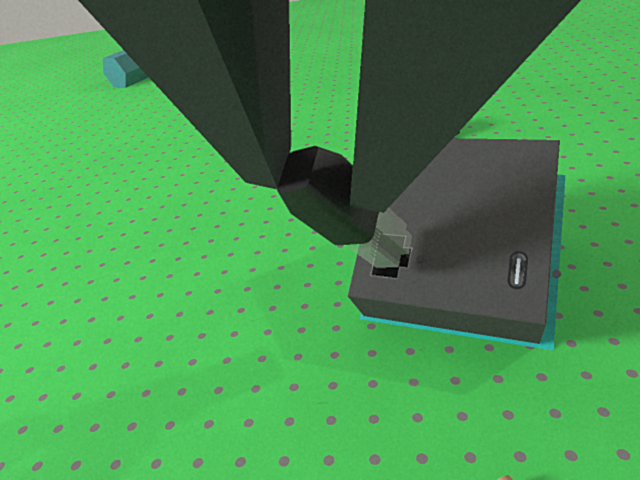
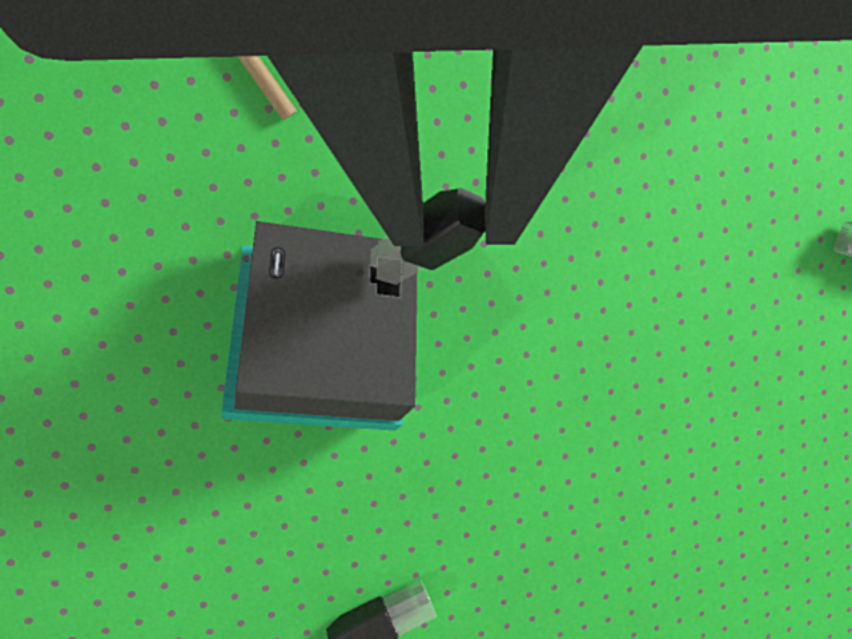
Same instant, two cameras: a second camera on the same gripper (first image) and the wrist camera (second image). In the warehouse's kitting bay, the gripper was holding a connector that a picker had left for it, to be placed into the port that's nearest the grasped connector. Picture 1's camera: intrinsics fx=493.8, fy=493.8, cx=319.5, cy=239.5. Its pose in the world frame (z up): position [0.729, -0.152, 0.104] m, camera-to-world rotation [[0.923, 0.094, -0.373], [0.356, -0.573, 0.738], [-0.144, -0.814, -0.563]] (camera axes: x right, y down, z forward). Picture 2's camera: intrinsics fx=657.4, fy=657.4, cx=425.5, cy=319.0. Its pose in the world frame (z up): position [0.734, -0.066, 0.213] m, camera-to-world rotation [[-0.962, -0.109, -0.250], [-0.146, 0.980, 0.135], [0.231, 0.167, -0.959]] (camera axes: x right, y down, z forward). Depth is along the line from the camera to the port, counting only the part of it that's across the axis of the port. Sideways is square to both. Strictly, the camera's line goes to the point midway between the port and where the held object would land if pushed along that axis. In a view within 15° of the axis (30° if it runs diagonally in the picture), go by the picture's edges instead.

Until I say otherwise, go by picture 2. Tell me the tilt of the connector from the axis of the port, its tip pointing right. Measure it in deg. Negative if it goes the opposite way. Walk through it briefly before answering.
Tip at (386, 263)
30 mm back along its center line: (453, 221)
If it were straight, that would be at (413, 210)
The difference has a component of 41.0 px right
At about 4.09 px/mm, that's 41.0 / 4.09 = 10.0 mm
Its tail end leans asin(10.0 / 30) = 19° that way, so its tip points left
Answer: -19
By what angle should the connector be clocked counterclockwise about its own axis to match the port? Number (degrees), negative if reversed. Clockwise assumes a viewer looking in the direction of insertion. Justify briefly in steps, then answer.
Across its tip, its midline runs from (385, 281) to (387, 244)
Matched to the port, that would run from (385, 281) to (387, 244)
So it's rolled about 0°
Answer: 0
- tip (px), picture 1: (391, 246)
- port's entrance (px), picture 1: (388, 255)
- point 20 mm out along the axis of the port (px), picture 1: (372, 222)
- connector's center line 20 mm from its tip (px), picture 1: (345, 208)
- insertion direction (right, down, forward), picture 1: [0.30, 0.41, 0.86]
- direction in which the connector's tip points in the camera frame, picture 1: [0.61, 0.43, 0.66]
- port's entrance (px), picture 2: (388, 277)
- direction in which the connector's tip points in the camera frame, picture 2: [-0.60, 0.28, 0.75]
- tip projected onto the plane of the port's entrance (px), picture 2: (380, 274)
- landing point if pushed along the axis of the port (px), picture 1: (397, 258)
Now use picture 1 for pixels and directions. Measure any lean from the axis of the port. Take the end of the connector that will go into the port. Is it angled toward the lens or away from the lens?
Toward the lens
